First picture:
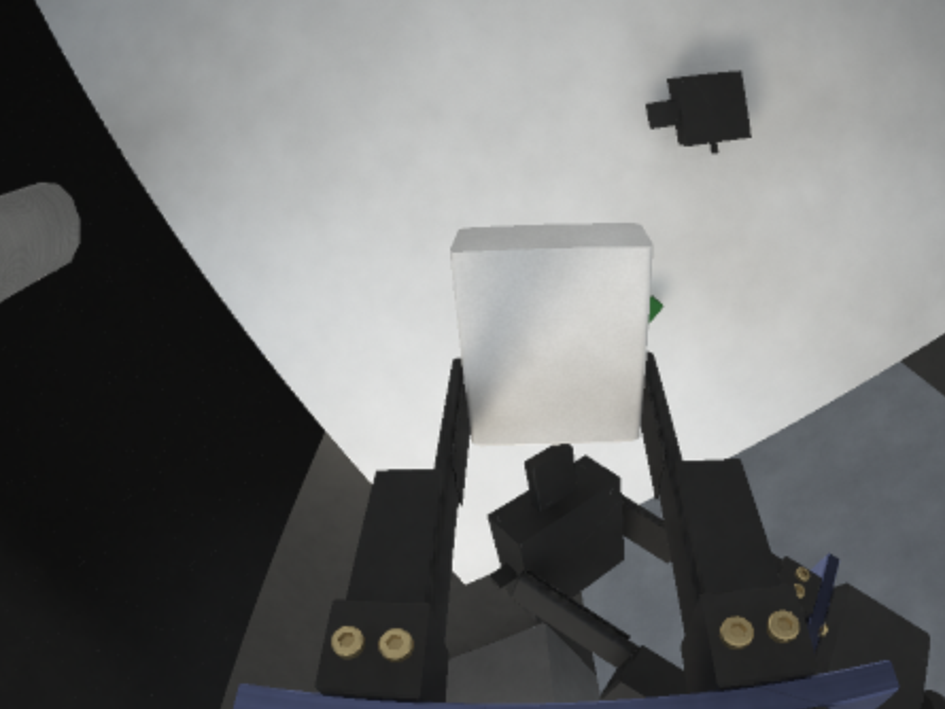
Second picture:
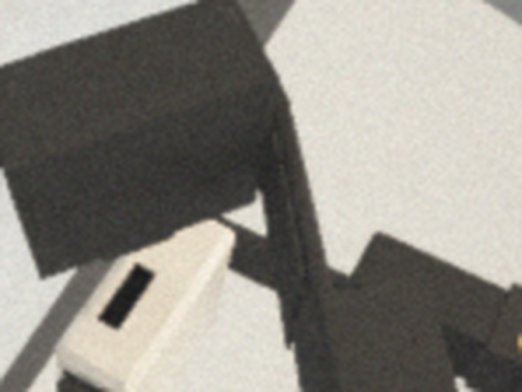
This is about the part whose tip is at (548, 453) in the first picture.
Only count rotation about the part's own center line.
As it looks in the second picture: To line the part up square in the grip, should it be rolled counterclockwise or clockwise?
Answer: clockwise

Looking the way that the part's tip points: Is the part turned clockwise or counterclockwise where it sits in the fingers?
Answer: counterclockwise

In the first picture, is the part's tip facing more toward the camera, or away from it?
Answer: toward

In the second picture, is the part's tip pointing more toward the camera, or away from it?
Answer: away
